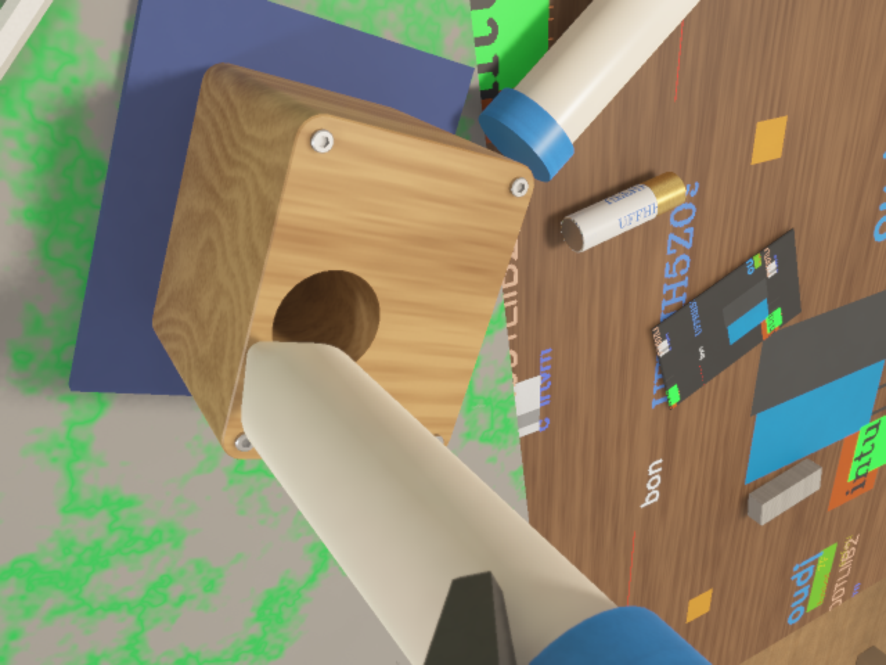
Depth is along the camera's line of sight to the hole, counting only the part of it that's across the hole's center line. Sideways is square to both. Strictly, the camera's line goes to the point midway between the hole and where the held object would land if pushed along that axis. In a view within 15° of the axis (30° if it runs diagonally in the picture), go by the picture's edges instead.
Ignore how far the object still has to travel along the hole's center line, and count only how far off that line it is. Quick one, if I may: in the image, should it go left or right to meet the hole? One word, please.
right
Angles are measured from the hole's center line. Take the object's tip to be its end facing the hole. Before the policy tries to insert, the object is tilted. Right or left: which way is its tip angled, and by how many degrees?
Left, 2 degrees
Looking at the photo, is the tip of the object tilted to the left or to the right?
To the left.
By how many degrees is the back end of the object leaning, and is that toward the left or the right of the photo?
2°, toward the right.
